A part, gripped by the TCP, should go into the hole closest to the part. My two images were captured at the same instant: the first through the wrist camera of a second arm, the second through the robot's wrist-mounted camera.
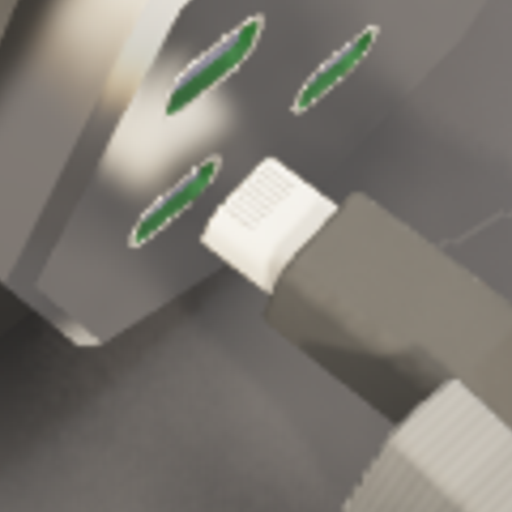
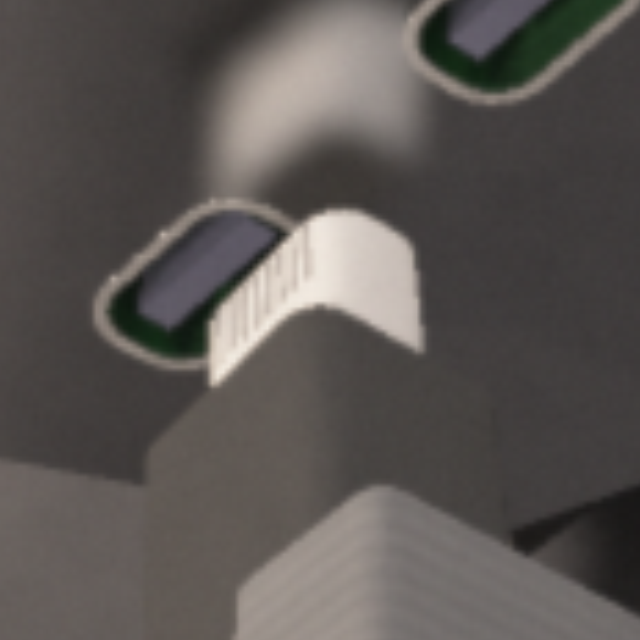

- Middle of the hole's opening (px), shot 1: (175, 201)
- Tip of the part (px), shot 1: (236, 199)
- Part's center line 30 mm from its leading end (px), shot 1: (487, 391)
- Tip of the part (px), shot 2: (312, 290)
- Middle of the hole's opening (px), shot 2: (207, 286)
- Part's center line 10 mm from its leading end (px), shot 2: (321, 445)
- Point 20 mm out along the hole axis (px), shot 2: (187, 628)
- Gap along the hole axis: 3.3 mm
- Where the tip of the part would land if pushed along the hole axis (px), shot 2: (313, 240)
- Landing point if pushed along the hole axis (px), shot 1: (212, 178)

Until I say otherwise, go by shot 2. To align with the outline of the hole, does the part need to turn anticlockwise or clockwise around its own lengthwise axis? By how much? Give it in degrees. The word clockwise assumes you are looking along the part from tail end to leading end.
0°

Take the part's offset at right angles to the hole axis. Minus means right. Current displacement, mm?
-5.1 mm

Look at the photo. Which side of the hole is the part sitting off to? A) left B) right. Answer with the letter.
B

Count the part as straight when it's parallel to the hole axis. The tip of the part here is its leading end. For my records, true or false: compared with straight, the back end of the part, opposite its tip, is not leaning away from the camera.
True

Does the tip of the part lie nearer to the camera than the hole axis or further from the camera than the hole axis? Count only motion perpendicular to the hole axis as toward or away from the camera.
Nearer

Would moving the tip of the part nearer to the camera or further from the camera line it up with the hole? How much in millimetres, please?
Further, 3.3 mm
